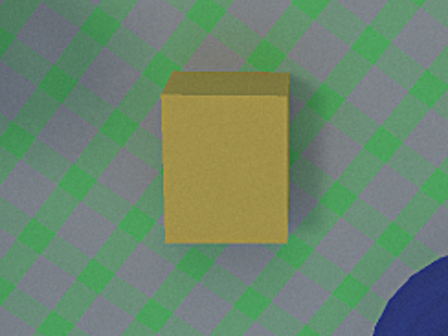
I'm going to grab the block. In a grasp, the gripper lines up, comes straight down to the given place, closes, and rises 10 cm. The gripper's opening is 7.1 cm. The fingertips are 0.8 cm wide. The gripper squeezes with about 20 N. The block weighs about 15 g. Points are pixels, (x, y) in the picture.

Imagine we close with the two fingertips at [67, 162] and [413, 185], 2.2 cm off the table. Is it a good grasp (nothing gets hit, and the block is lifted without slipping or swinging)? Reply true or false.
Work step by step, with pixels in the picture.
Way in: clear.
Between the pads: nothing. They close 0.3 cm short of it.
Answer: false
